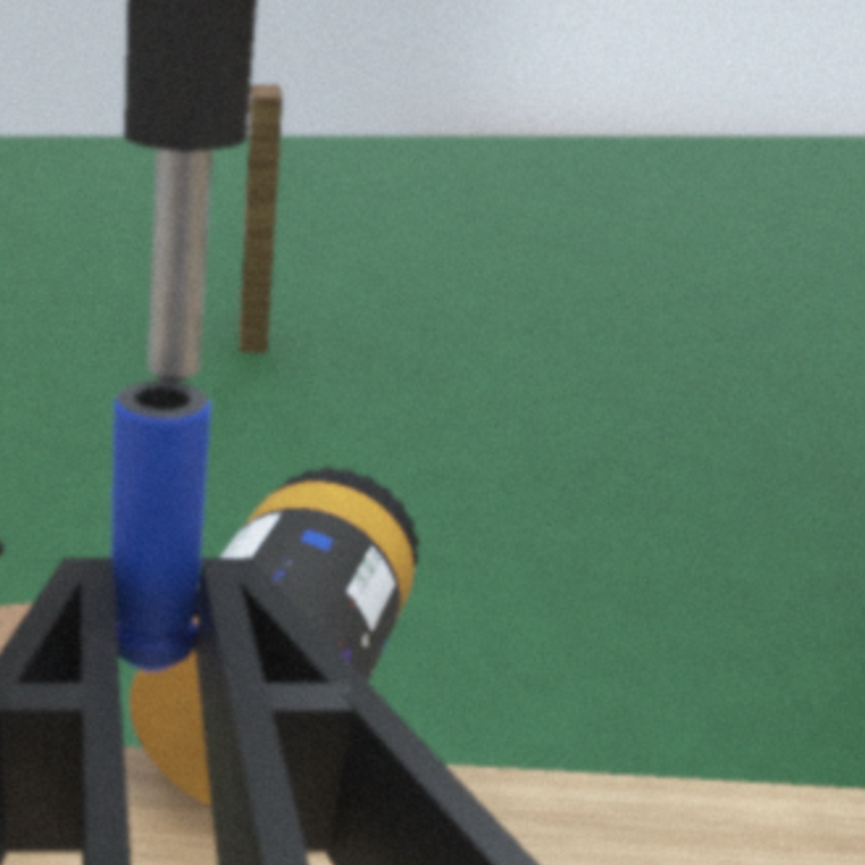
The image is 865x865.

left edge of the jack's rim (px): (134, 397)
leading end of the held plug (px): (173, 374)

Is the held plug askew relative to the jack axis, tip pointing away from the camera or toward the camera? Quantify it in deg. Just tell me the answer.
0°
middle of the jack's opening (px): (162, 399)
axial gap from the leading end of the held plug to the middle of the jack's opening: 1 mm

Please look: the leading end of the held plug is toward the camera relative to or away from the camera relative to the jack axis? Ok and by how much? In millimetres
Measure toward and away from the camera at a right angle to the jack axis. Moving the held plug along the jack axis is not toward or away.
away, 3 mm

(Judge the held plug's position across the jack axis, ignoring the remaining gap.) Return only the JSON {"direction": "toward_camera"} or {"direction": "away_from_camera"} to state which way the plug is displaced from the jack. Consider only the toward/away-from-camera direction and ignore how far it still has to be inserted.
{"direction": "away_from_camera"}

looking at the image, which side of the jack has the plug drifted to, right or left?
right
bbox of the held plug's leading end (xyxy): [155, 367, 191, 381]
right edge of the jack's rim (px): (190, 400)
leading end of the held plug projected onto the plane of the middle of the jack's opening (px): (173, 382)
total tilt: 0°
